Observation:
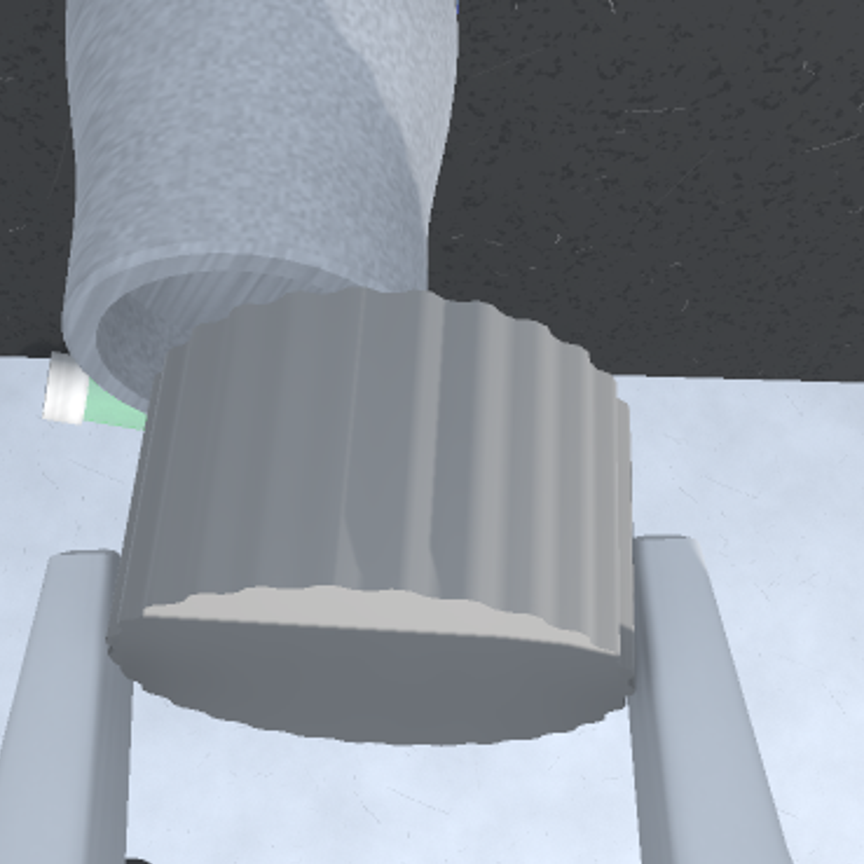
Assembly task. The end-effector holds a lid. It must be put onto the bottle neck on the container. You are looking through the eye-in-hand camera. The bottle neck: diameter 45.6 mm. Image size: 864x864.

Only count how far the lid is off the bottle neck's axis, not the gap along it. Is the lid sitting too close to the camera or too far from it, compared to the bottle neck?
Too close
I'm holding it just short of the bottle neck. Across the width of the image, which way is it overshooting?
To the right.
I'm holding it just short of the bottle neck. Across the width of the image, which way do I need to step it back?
To the left.
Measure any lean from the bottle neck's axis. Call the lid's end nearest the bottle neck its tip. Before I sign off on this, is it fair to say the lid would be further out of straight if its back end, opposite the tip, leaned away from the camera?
No
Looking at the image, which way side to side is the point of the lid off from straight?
Right
